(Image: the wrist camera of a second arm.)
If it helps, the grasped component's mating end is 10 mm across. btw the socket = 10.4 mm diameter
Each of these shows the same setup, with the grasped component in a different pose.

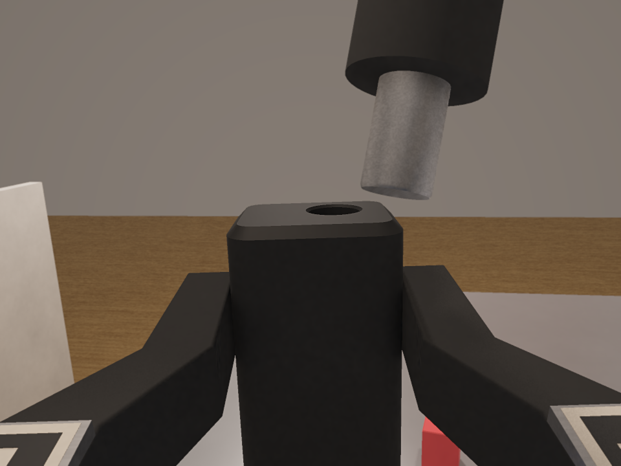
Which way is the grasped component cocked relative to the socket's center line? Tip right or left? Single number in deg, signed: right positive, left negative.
-11

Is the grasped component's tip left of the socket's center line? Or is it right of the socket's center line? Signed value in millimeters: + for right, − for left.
10

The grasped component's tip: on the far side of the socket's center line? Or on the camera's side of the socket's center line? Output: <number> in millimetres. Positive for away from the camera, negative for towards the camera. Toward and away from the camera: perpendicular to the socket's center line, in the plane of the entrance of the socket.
-30
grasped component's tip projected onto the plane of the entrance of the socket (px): (394, 248)

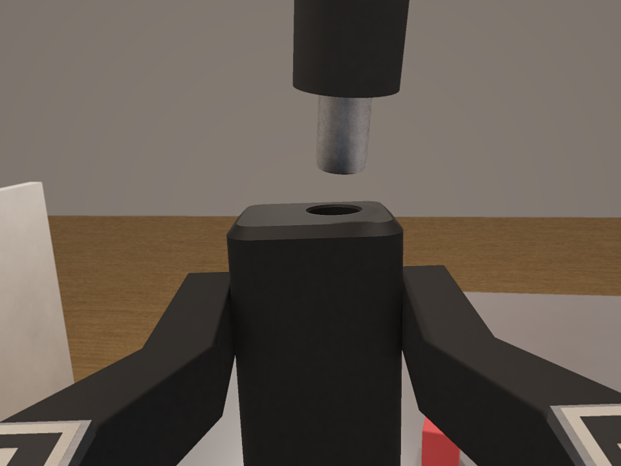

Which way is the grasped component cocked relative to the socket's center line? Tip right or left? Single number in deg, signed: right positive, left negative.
-4

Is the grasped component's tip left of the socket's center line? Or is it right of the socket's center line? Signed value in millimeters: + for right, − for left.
2

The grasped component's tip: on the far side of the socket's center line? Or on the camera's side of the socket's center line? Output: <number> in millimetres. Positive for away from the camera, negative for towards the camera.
1
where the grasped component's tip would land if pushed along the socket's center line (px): (341, 208)

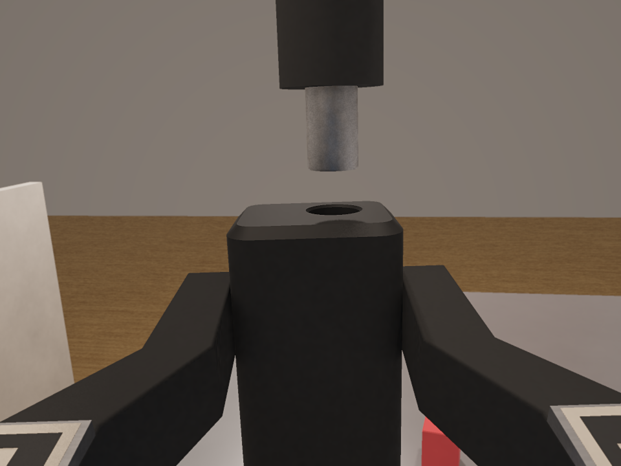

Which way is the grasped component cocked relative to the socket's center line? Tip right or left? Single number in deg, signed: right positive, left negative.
0

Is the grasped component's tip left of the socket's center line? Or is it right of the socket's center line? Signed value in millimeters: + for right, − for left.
0

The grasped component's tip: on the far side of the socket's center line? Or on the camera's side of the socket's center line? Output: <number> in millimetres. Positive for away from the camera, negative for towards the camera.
0
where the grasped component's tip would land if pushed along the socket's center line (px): (334, 209)

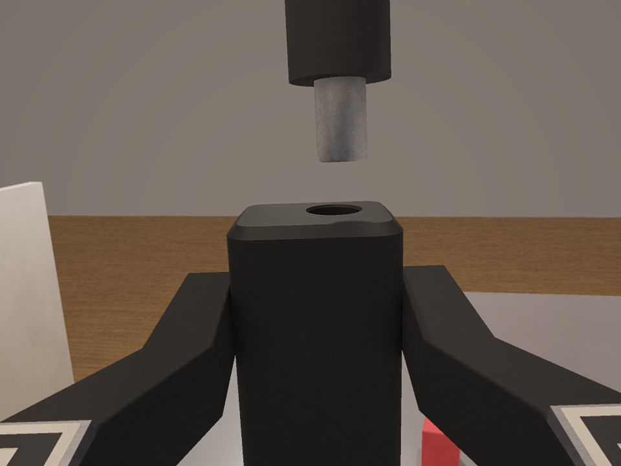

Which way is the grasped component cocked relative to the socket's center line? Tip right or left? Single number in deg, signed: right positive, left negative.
1

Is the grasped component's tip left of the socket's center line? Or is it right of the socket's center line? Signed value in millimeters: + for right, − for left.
2

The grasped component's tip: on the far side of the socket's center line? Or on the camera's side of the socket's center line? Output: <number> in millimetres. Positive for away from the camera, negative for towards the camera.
1
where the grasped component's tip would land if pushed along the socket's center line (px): (343, 208)

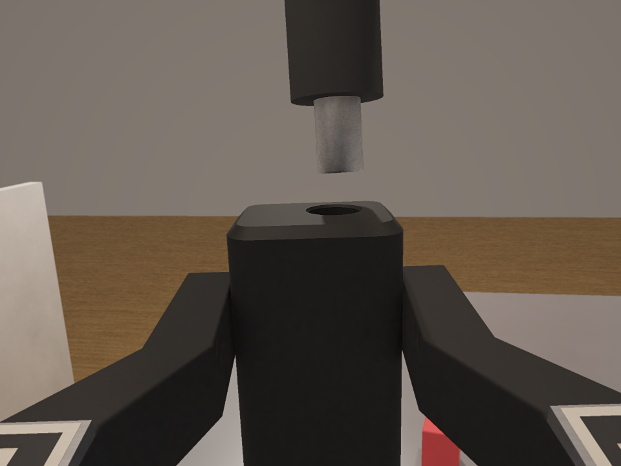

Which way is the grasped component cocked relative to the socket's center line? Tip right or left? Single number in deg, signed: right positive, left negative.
2

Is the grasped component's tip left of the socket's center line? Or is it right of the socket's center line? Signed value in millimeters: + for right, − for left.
2

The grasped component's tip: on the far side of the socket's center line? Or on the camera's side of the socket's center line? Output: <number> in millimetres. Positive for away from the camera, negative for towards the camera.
10
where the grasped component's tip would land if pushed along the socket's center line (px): (341, 200)

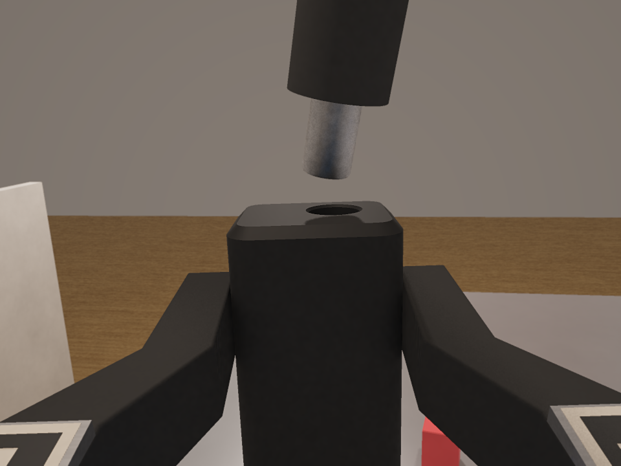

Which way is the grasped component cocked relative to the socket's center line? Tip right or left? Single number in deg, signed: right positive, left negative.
-10

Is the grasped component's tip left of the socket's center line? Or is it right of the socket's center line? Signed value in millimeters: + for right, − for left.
-1

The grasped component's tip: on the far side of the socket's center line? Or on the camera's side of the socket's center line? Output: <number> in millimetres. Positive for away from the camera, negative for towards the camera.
3
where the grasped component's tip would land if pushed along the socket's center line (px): (326, 206)

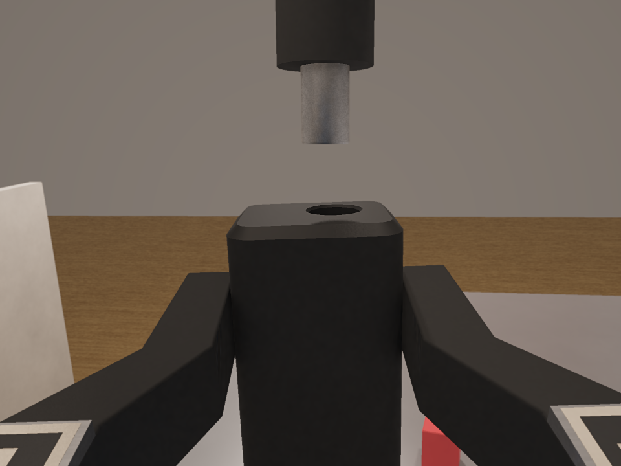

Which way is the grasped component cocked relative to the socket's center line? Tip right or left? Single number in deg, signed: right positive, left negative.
-1

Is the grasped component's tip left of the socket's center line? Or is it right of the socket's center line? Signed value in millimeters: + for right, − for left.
-1

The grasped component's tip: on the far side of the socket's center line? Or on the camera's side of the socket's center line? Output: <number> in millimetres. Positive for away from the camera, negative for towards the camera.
7
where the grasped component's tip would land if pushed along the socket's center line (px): (327, 203)

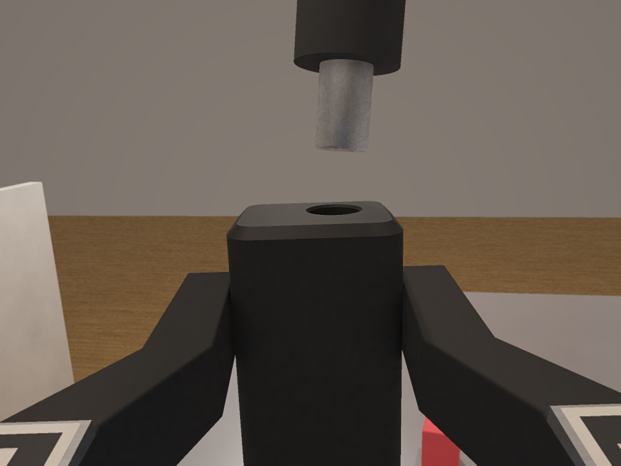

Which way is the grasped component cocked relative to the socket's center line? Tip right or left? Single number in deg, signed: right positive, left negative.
-5

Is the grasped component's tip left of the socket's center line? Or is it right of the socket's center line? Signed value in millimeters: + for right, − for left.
2

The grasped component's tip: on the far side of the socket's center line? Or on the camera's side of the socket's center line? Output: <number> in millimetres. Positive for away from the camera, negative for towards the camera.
-4
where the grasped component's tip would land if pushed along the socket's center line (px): (342, 212)
